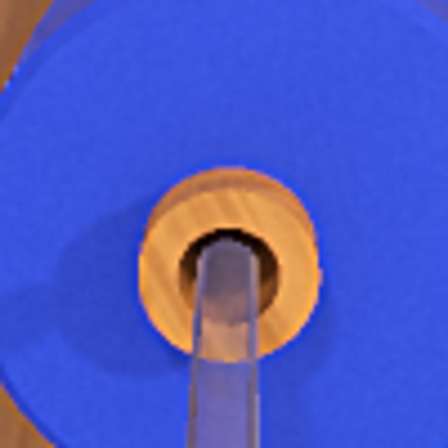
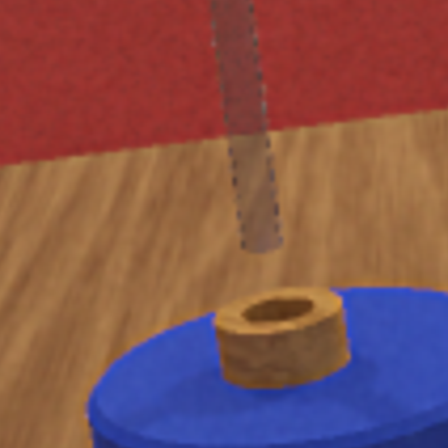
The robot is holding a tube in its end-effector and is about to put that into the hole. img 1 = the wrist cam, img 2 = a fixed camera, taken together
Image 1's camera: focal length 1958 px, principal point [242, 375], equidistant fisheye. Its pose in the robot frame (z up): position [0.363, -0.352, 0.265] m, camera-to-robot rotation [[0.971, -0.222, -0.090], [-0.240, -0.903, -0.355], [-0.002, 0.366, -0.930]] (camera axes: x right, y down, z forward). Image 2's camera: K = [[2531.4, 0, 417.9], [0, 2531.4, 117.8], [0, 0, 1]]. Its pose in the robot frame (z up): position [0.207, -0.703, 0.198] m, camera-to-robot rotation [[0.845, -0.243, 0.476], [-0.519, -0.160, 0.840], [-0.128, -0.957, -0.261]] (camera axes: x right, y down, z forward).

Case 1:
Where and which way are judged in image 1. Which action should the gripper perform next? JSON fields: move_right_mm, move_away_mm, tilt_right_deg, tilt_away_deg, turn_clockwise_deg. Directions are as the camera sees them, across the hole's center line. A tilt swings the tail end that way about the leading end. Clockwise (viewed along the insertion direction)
{"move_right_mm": 0.1, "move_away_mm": 3.7, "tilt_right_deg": 0, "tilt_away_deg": -7, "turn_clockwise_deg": 0}
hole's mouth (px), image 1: [228, 277]
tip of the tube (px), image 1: [227, 268]
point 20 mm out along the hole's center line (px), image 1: [226, 350]
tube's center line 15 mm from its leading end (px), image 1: [225, 344]
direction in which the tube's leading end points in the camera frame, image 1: [0.01, -0.48, 0.88]
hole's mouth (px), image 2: [277, 310]
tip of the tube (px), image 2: [262, 244]
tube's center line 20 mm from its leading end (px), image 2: [244, 107]
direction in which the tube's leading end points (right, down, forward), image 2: [0.09, 0.92, 0.37]
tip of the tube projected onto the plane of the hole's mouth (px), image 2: [271, 302]
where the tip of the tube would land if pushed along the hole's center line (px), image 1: [228, 240]
